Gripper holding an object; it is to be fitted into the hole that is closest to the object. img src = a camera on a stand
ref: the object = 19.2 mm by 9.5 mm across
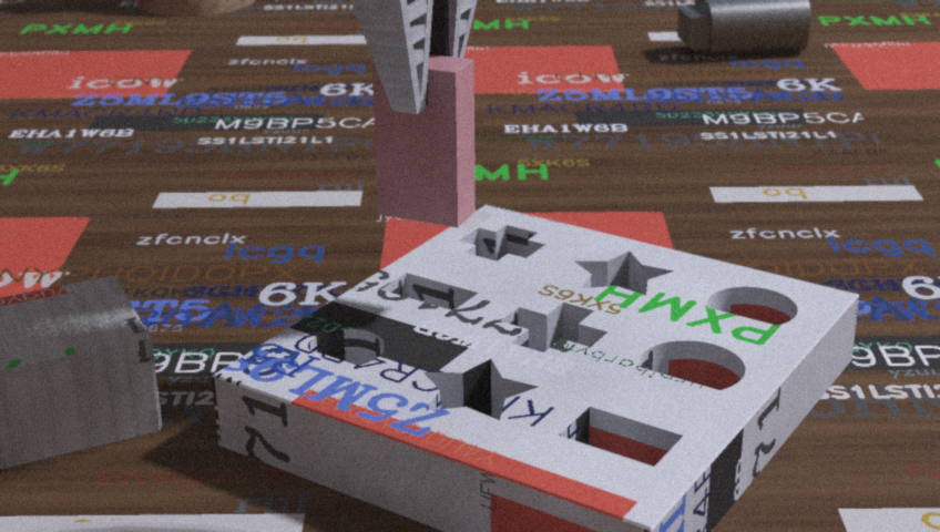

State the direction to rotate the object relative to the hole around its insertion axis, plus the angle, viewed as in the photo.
clockwise, 10°

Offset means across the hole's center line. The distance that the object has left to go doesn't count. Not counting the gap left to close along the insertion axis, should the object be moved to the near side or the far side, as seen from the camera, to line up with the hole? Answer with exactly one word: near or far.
far
